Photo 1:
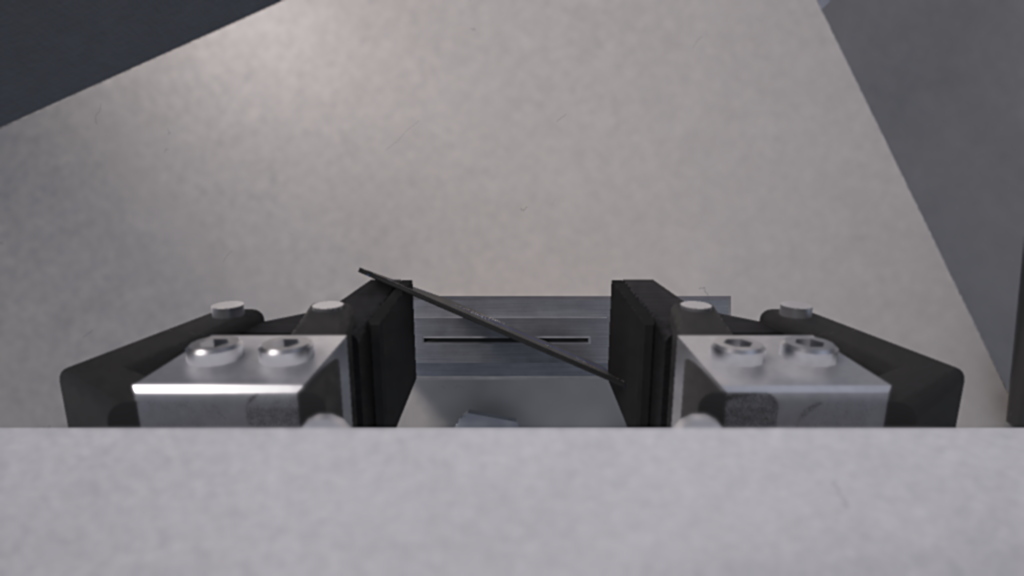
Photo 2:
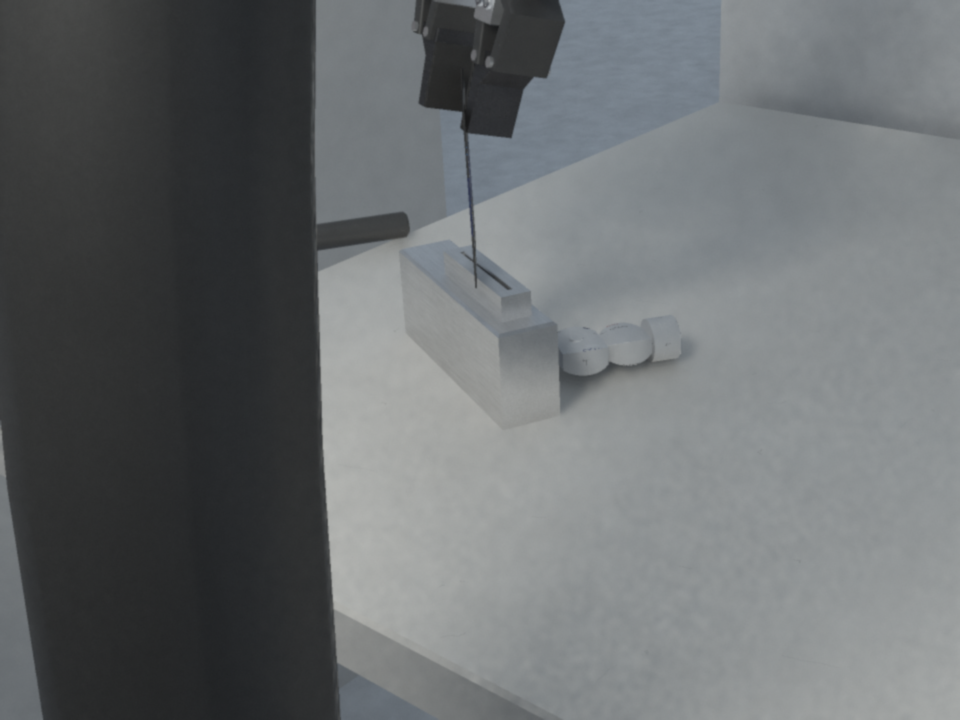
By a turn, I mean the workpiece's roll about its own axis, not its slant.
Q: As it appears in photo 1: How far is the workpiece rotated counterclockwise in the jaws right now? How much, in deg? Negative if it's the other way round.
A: -23
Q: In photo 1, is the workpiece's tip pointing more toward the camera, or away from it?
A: away
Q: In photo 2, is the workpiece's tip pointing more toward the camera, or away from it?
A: away
